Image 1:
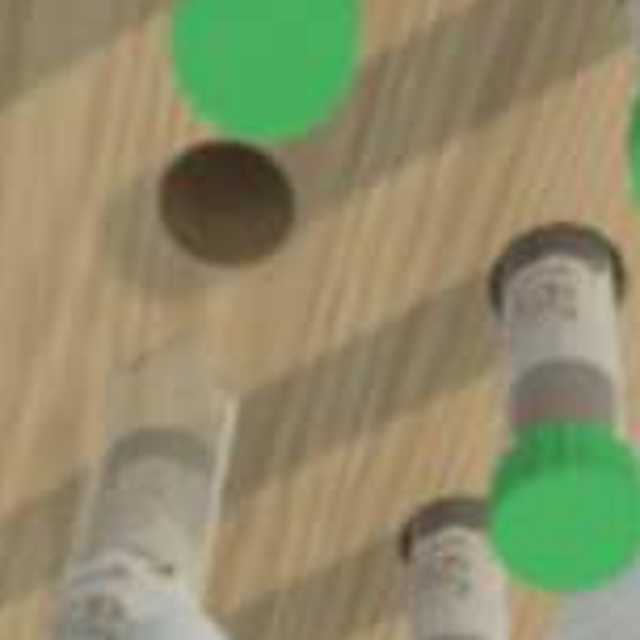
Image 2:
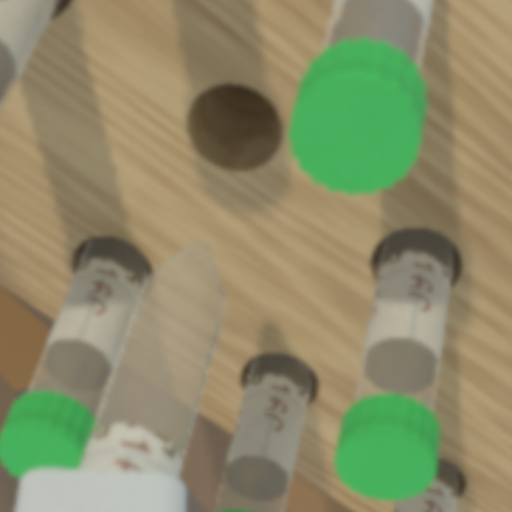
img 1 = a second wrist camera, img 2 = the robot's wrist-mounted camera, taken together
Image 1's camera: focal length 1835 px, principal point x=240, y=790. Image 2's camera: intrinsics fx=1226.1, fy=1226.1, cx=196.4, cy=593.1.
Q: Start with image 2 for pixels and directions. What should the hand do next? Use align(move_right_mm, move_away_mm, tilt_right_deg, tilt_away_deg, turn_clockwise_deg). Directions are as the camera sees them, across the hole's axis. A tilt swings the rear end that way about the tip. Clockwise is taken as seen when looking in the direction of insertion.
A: align(-0.5, -1.2, 0, 0, 0)
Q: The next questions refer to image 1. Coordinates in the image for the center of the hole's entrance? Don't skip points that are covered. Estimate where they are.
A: x=226, y=205
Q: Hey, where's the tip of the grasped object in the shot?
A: x=186, y=345
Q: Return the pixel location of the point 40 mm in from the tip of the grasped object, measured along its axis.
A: x=133, y=588
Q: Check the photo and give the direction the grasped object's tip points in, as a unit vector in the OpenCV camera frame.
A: [0.10, -0.71, 0.70]
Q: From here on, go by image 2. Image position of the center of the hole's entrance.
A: x=234, y=128
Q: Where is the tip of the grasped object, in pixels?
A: x=199, y=249
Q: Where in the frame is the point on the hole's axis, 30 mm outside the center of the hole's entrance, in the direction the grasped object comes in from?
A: x=197, y=246
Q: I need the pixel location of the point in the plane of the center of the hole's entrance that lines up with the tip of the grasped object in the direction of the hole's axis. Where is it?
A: x=235, y=136
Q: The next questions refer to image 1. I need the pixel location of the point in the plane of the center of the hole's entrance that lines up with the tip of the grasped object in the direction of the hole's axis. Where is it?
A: x=216, y=210
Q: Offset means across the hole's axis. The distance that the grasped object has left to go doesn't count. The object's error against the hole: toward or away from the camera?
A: Away
